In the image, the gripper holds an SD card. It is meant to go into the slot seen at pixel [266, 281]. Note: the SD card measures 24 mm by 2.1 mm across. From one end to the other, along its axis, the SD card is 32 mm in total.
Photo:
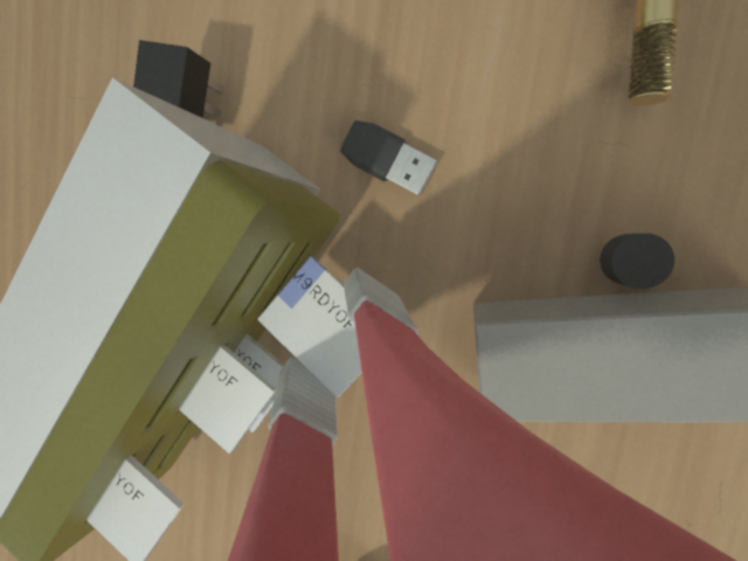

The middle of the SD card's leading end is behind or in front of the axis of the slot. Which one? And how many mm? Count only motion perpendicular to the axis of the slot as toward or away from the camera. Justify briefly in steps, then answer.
Leading end at [284, 288], slot at [266, 281]
Gap along the axis ≈ 3.3 mm
Pushed straight in, it lands at [276, 281]
Its miss has a component of 7.2 px away from the viewer
Scale that way ≈ 1.12 px/mm
Offset = 7.2 / 1.12 = 6.4 mm
Answer: behind, 6.4 mm

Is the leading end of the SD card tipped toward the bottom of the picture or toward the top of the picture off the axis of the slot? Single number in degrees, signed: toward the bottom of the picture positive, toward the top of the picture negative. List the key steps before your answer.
Leading end at [284, 288]
20 mm back along its center line: [335, 336]
If it were straight, that would be at [339, 331]
The difference has a component of 6.4 px toward the bottom of the picture
At about 3.64 px/mm, that's 6.4 / 3.64 = 1.8 mm
Its tail end leans asin(1.8 / 20) = 5° that way, so its leading end points toward the top of the picture
Answer: -5

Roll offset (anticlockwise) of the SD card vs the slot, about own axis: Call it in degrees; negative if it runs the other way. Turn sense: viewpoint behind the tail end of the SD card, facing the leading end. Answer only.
-4

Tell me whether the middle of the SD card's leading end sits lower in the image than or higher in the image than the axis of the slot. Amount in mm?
higher, 1.9 mm

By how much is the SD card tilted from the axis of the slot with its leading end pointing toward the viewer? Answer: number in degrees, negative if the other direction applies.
1
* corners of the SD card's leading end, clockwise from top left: [310, 256], [312, 256], [260, 318], [257, 319]
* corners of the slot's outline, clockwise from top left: [288, 244], [292, 244], [245, 316], [239, 318]
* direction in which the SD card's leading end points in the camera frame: [-0.73, -0.67, 0.11]
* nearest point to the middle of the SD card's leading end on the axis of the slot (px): [275, 289]
